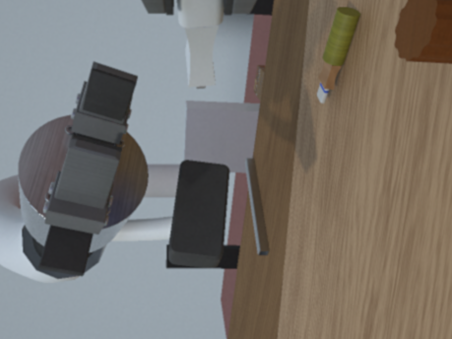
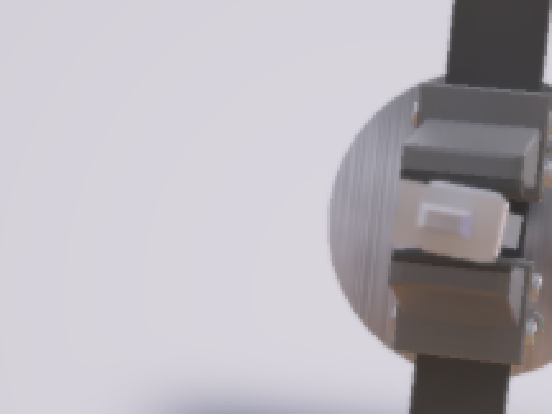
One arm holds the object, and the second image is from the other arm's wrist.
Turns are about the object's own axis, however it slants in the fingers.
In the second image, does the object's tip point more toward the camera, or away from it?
Toward
